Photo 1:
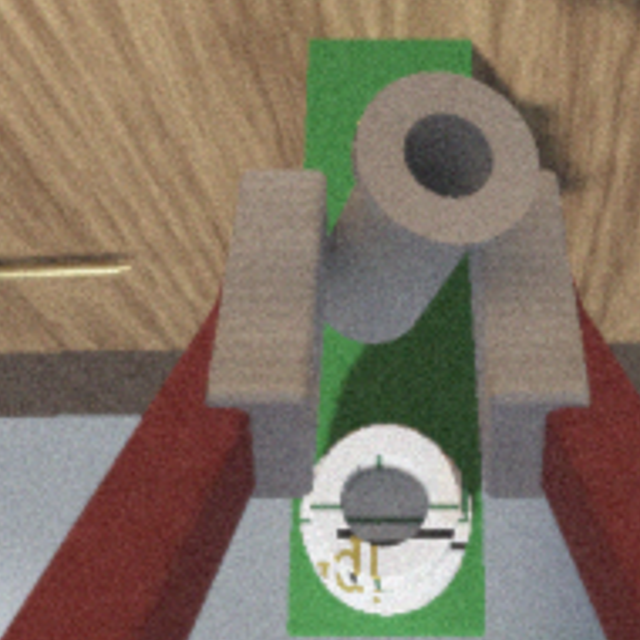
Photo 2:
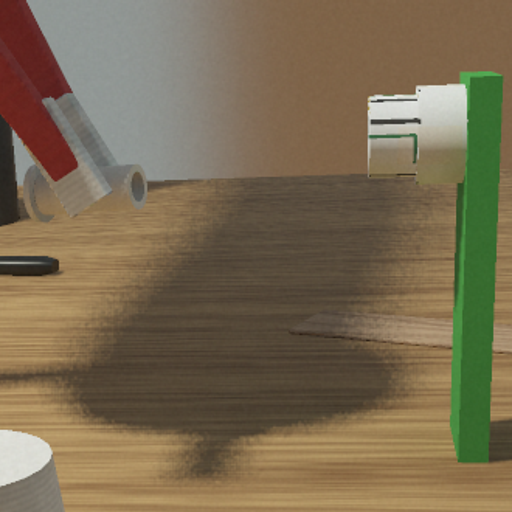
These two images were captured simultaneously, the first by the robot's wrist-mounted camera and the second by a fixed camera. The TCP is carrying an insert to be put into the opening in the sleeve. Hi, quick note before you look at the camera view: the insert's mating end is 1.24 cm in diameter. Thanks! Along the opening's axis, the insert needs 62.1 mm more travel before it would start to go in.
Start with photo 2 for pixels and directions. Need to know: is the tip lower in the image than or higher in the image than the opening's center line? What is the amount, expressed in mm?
Lower, 11 mm
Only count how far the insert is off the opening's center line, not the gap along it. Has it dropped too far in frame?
Yes
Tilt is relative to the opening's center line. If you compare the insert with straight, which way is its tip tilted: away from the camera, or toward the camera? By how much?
Toward the camera, 14.4 degrees
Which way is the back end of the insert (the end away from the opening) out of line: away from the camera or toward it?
Away from the camera
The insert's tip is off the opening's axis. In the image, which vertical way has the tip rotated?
Up
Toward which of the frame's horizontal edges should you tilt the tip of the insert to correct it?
Toward the bottom edge
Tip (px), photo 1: (368, 286)
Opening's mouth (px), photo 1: (385, 499)
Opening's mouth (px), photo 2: (368, 137)
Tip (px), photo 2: (137, 186)
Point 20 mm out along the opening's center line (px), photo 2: (291, 139)
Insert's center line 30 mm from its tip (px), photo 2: (43, 193)
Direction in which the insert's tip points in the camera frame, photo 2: [0.90, 0.01, -0.43]
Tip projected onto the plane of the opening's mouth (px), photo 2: (367, 180)
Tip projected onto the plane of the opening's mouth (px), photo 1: (377, 418)
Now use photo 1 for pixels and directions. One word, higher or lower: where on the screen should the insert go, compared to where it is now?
lower
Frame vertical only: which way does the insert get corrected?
Toward the bottom
